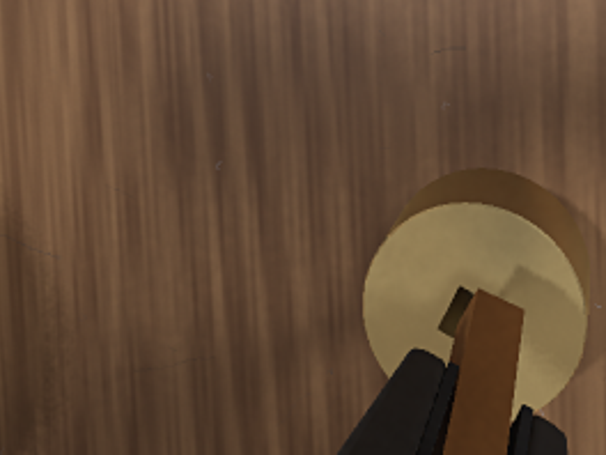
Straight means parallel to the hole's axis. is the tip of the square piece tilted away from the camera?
no
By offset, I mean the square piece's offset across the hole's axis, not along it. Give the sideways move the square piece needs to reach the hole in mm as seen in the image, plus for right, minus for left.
-3.5 mm
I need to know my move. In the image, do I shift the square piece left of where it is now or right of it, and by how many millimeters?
Left of it, 3.5 mm
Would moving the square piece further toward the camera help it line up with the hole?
No
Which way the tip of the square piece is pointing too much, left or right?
It points too much to the left.
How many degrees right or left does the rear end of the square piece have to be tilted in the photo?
5° left.
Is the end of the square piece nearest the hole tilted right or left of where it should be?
left
